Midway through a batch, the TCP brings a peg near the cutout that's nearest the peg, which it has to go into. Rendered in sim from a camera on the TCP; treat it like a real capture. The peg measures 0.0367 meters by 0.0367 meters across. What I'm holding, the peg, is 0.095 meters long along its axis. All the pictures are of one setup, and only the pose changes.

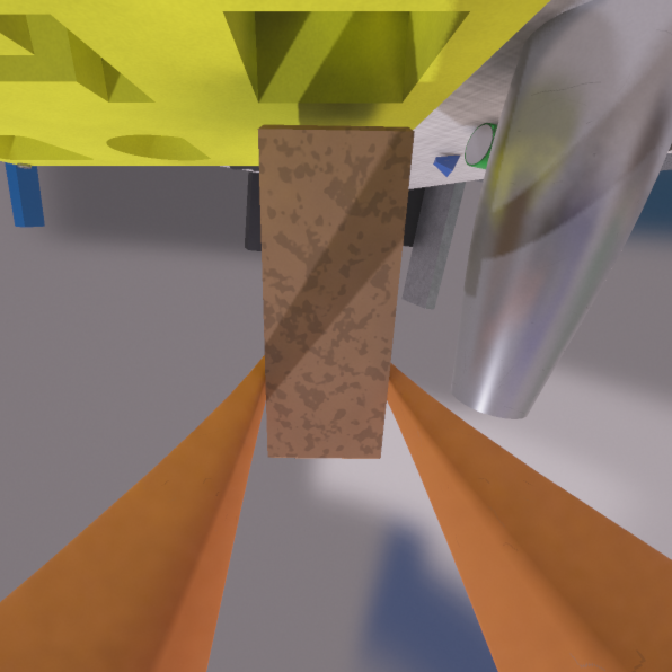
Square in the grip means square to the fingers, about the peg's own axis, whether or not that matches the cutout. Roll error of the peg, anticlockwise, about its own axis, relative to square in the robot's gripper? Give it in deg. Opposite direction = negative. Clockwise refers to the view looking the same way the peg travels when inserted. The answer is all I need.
0.0

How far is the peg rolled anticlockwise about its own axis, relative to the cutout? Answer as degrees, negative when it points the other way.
0.0

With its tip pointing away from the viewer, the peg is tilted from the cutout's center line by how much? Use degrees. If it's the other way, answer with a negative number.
0.0

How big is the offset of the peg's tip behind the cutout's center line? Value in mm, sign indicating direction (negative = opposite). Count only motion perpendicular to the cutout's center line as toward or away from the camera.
17.1
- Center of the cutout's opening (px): (336, 69)
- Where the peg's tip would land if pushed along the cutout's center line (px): (332, 98)

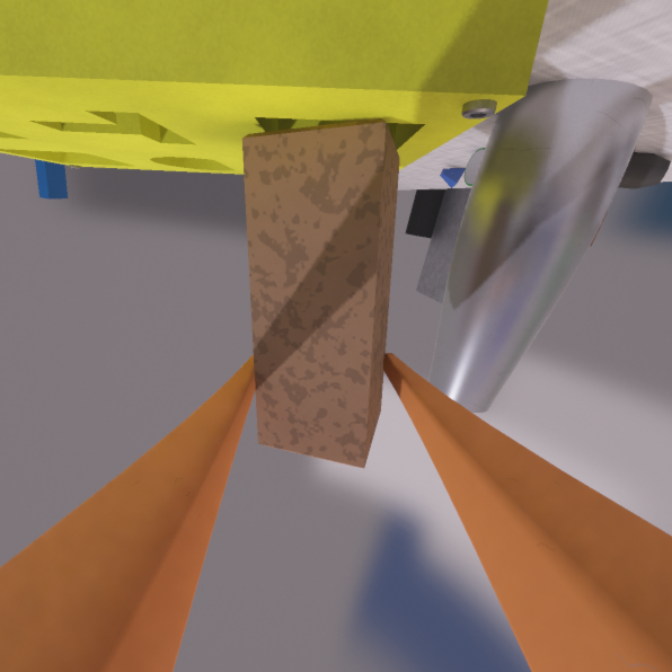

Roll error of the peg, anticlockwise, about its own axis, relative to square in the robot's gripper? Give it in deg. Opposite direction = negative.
19.9

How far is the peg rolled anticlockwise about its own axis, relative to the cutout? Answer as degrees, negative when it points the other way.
17.0

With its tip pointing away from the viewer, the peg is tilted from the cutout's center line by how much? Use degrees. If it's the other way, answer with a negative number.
3.8

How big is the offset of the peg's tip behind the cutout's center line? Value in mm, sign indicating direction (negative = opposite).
-3.5
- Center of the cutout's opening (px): (336, 139)
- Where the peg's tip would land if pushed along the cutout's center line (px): (330, 136)

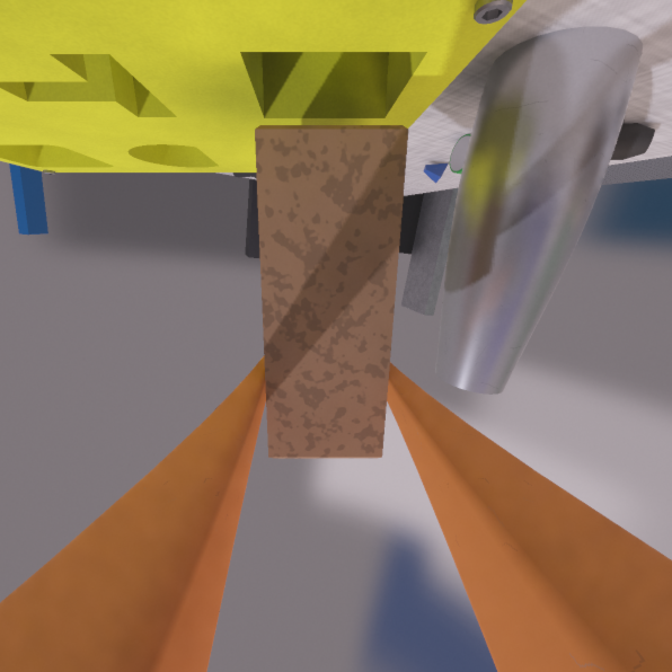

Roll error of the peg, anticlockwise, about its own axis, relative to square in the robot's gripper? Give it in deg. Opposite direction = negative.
0.0

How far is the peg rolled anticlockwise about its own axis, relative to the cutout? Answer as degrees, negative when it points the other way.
0.0

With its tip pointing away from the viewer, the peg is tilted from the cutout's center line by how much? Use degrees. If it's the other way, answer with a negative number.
0.0

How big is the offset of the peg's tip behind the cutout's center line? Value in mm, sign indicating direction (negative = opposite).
0.0
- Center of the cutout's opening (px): (328, 92)
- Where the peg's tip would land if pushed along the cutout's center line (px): (328, 92)

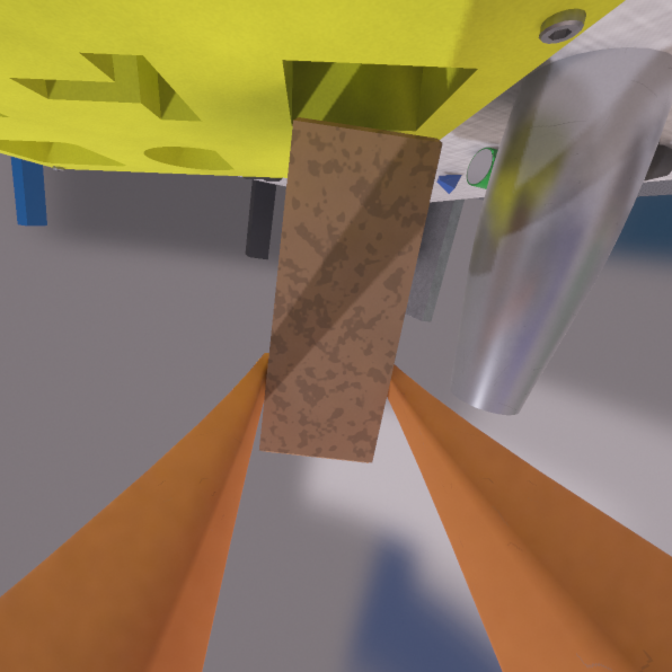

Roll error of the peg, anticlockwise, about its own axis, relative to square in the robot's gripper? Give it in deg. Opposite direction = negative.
-0.1

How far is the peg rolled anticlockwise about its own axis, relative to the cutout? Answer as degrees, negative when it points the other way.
0.0

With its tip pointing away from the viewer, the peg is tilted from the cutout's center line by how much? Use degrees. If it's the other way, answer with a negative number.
1.4

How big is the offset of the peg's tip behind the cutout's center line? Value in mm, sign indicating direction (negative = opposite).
5.9
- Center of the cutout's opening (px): (364, 103)
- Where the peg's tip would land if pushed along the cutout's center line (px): (360, 112)

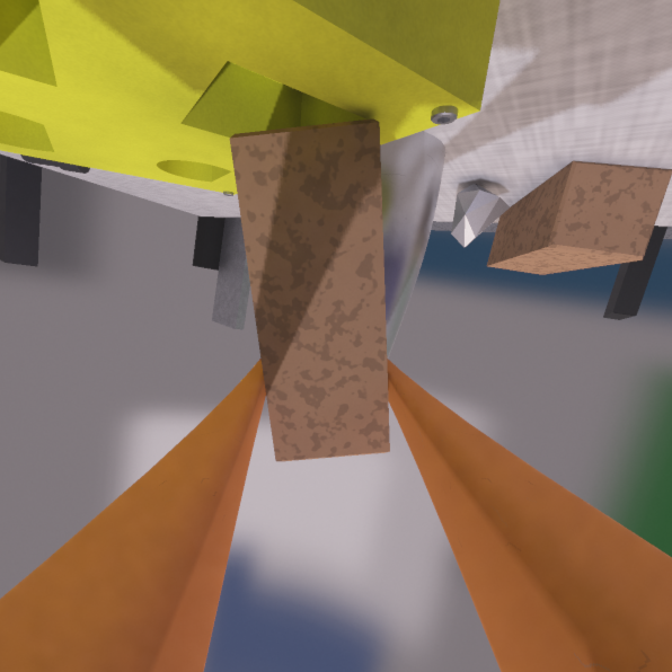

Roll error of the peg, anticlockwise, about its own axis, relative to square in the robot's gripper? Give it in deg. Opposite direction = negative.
-0.2

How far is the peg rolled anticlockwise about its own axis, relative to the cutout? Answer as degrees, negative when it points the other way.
32.7

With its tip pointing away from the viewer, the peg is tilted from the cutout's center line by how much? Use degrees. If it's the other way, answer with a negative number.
-1.6

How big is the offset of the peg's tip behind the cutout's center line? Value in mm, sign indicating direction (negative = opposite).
3.6
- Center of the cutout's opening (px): (273, 123)
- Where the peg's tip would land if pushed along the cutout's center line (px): (305, 132)

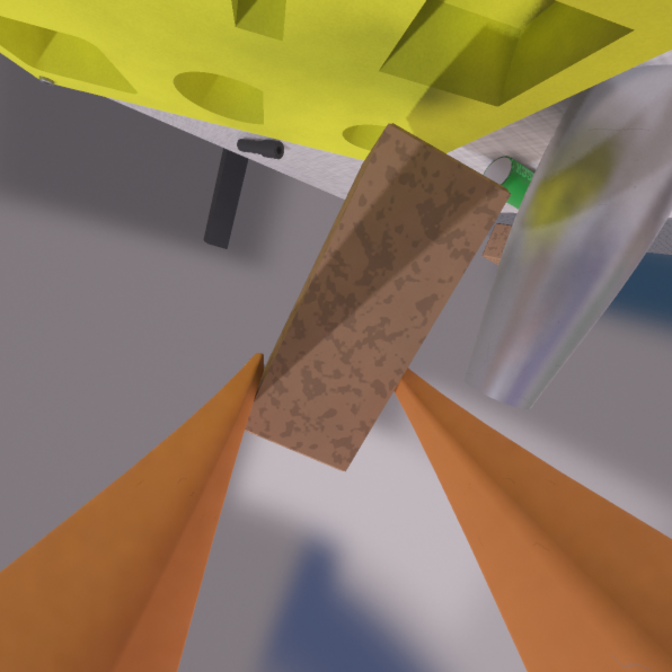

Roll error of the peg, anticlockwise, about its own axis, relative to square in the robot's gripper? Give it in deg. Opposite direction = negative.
-0.6

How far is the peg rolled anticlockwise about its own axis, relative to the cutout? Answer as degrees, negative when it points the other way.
6.9

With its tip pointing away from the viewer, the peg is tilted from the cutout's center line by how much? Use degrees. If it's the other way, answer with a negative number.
6.3

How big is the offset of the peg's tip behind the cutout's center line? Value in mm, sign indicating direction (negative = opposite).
10.0
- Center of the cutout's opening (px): (481, 54)
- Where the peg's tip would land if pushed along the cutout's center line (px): (452, 75)

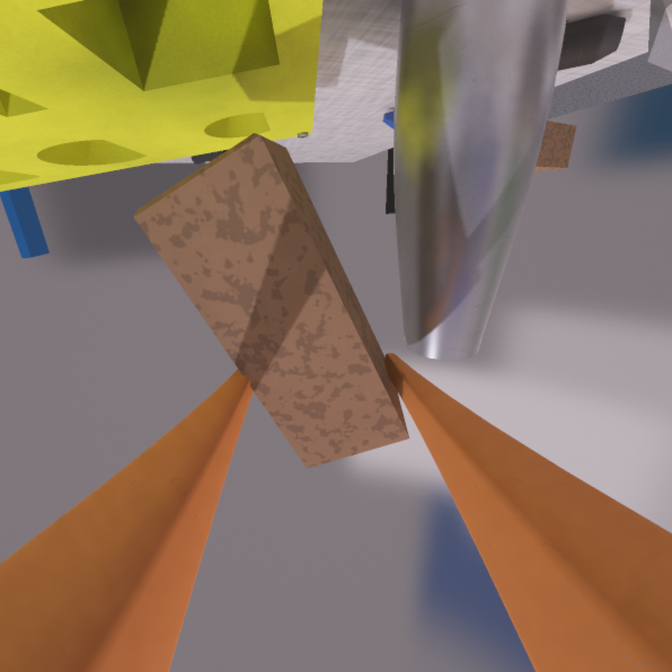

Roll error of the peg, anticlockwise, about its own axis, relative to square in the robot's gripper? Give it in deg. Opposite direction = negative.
6.1

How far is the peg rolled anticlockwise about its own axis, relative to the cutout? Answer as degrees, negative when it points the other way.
7.3

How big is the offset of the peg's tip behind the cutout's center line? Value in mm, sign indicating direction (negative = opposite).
5.0
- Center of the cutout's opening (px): (187, 43)
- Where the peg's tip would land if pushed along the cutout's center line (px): (189, 54)

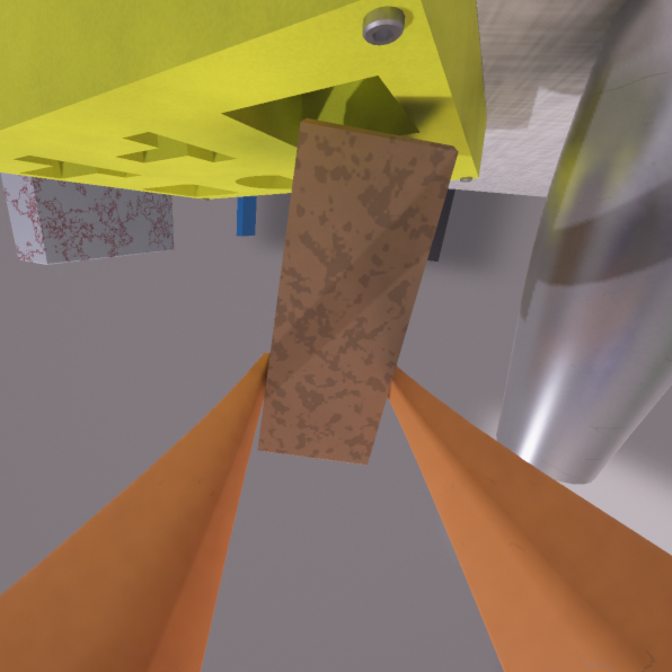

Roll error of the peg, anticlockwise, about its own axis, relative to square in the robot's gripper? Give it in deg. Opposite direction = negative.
0.3

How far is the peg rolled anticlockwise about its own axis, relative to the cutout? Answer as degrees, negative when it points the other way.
-29.3

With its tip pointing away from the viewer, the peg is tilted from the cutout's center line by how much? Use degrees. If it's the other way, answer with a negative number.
-3.2

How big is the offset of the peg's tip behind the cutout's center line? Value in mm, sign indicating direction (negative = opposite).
0.0
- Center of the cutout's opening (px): (328, 123)
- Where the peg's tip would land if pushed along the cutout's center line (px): (369, 122)
